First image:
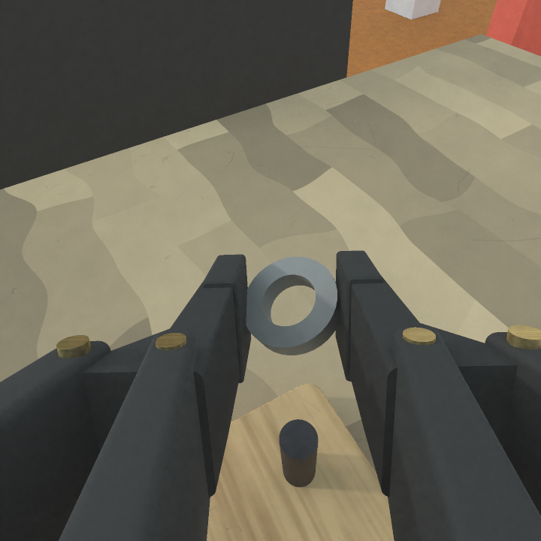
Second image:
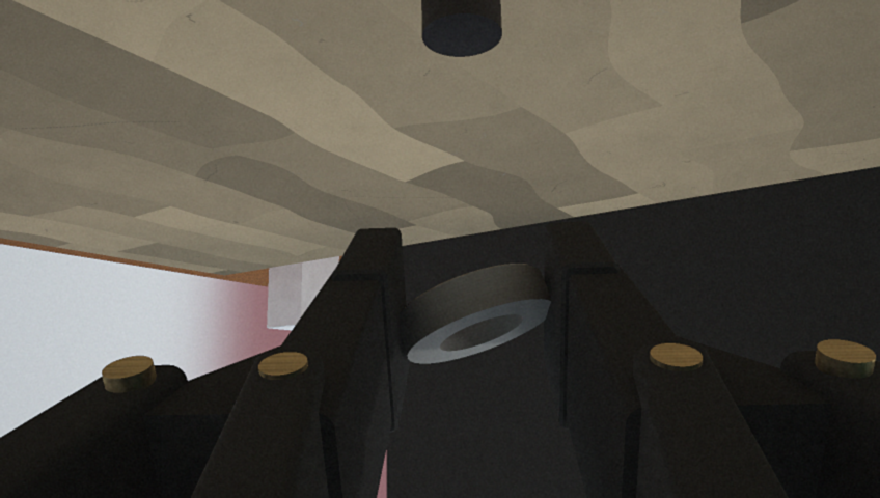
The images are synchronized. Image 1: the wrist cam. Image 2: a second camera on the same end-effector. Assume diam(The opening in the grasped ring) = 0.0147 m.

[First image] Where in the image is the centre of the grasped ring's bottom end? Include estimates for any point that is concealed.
(295, 309)
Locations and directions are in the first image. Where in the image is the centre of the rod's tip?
(298, 438)
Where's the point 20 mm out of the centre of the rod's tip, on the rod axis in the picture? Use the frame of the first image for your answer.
(298, 413)
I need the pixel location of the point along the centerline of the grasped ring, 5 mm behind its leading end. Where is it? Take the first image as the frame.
(289, 301)
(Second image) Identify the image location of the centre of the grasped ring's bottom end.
(468, 298)
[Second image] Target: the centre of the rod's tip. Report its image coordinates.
(462, 36)
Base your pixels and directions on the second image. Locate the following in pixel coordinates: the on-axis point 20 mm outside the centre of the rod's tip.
(465, 165)
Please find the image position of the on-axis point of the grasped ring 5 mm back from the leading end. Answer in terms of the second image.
(478, 325)
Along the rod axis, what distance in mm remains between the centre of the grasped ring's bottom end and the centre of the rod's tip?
35.9 mm
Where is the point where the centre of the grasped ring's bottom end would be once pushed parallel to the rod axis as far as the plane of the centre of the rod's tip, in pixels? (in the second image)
(463, 102)
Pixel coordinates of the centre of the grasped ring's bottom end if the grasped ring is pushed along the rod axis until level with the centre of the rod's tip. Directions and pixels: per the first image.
(297, 371)
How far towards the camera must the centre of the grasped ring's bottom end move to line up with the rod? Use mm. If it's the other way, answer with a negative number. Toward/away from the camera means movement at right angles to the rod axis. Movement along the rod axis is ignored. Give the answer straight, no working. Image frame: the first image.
22.3
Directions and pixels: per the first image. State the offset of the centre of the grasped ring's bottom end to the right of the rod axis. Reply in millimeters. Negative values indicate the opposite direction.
-0.1
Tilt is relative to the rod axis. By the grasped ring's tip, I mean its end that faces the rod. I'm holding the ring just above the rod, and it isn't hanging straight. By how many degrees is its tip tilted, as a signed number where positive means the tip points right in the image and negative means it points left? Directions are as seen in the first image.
18°
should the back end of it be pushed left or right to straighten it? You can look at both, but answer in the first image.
right
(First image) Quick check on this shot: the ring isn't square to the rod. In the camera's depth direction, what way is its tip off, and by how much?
Away from the camera, 10°
